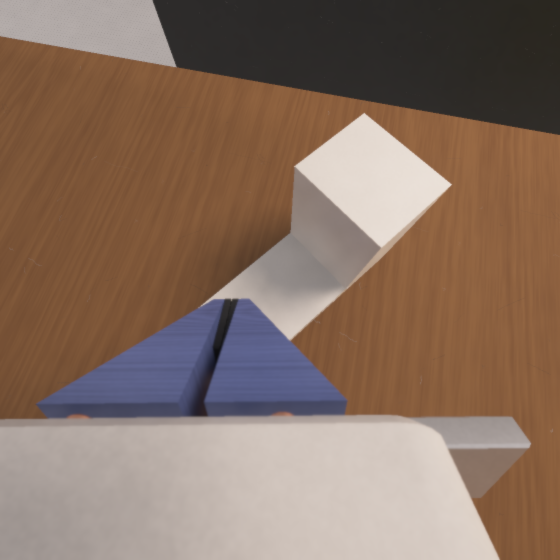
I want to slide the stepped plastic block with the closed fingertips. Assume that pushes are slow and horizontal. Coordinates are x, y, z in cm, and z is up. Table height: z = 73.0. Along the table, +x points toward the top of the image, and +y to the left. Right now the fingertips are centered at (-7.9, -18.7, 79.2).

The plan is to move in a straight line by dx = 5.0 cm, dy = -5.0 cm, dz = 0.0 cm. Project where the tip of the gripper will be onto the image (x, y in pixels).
(363, 187)

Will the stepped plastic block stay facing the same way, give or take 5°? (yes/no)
yes

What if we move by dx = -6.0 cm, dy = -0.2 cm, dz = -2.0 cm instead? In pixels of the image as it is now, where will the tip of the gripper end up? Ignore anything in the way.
(240, 482)

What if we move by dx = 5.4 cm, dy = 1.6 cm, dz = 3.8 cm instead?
(162, 96)

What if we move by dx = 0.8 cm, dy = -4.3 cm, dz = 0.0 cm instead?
(352, 290)
